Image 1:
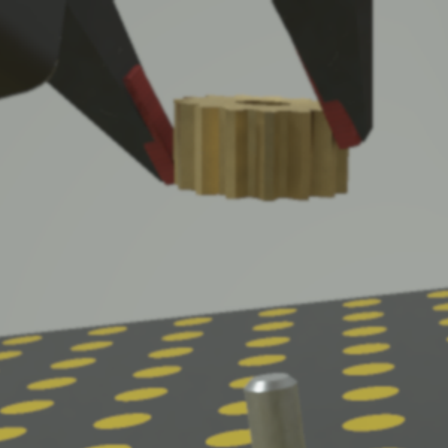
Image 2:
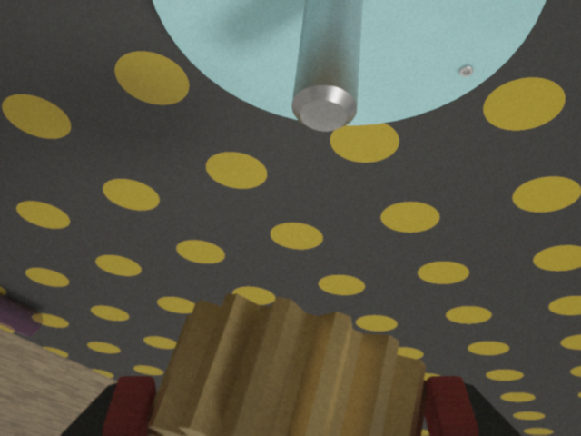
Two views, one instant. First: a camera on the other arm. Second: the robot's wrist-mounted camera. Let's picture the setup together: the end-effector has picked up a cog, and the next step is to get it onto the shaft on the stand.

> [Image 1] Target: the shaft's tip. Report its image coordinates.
[269, 377]

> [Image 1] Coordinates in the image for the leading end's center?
[262, 187]

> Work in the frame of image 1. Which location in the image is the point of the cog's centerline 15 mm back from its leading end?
[262, 126]

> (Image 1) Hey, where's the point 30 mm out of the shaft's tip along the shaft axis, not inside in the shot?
[253, 260]

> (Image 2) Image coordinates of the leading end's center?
[304, 353]

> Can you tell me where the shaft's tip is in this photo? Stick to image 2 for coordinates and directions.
[323, 116]

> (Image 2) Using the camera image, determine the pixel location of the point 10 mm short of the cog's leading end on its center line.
[289, 409]

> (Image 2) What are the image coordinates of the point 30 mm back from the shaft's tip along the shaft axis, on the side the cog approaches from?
[311, 243]

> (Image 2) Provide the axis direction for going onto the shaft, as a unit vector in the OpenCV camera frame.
[0.10, -0.85, 0.52]

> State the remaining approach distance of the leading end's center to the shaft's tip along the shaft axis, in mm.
47.2 mm

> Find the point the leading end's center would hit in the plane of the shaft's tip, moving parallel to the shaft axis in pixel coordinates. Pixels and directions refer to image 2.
[323, 144]

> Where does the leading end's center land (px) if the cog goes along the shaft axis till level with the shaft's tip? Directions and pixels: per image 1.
[285, 369]

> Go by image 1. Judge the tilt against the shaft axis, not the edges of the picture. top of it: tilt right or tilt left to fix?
left

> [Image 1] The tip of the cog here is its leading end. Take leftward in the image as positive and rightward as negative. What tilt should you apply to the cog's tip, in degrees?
-8°

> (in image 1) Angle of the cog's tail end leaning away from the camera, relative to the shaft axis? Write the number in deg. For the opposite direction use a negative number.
-6

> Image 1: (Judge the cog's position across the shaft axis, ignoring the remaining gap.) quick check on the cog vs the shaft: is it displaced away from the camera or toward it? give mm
away from the camera, 8.2 mm
